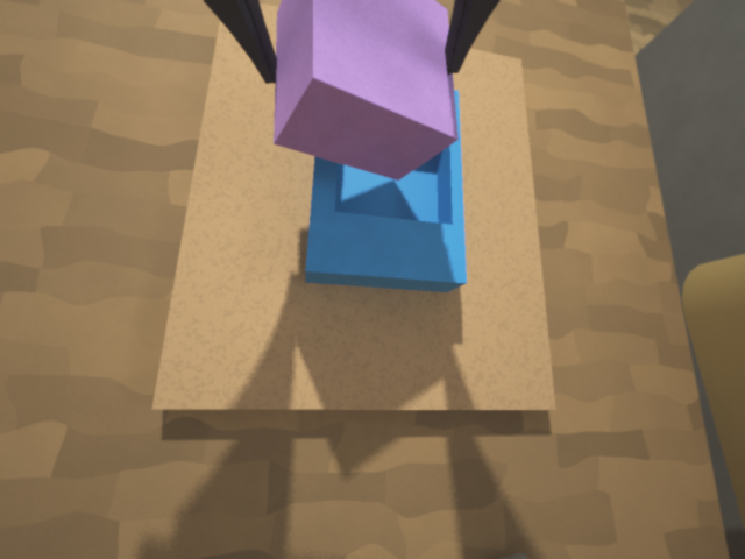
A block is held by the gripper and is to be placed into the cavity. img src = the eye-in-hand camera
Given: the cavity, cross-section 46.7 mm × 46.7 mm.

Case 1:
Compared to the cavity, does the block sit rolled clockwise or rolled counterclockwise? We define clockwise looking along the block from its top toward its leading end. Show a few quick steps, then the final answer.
Across its leading end, its midline runs from (275, 76) to (395, 124)
Matched to the cavity, that would run from (275, 71) to (395, 128)
So it's rolled about 4° counterclockwise
=> counterclockwise

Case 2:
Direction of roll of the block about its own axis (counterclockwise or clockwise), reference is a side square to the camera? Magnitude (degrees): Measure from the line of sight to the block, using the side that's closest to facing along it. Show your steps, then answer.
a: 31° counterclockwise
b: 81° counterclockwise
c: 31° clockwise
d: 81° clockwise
Across its leading end, its midline runs from (275, 76) to (395, 124)
Square to the camera, that would run from (286, 48) to (389, 150)
So it's rolled about 31° counterclockwise
=> a

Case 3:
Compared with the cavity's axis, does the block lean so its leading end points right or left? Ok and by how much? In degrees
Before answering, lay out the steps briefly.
Leading end at (341, 103)
20 mm back along its center line: (374, 61)
If it were straight, that would be at (349, 50)
The difference has a component of 26.1 px right
At about 3.6 px/mm, that's 26.1 / 3.6 = 7.2 mm
Its top leans asin(7.2 / 20) = 21° that way, so its leading end points left
=> left, 21°

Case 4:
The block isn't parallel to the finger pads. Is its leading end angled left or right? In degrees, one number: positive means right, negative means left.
-33

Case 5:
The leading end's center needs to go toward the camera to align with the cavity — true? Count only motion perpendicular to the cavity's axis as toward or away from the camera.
yes
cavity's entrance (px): (396, 164)
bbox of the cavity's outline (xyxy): [334, 105, 452, 224]
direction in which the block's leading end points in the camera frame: [-0.54, 0.17, 0.82]
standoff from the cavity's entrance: 19.6 mm
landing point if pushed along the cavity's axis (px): (336, 139)
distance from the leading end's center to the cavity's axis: 25.4 mm
